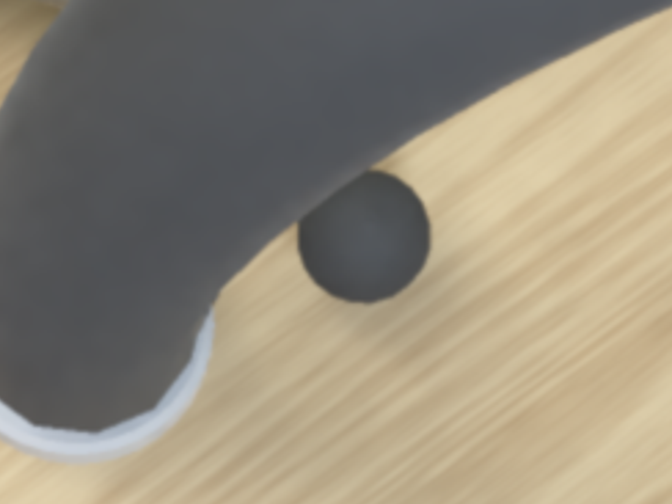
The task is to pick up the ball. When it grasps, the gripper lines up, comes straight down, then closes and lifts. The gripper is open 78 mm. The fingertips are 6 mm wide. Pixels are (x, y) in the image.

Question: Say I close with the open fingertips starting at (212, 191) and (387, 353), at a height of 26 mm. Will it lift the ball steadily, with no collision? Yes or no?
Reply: No
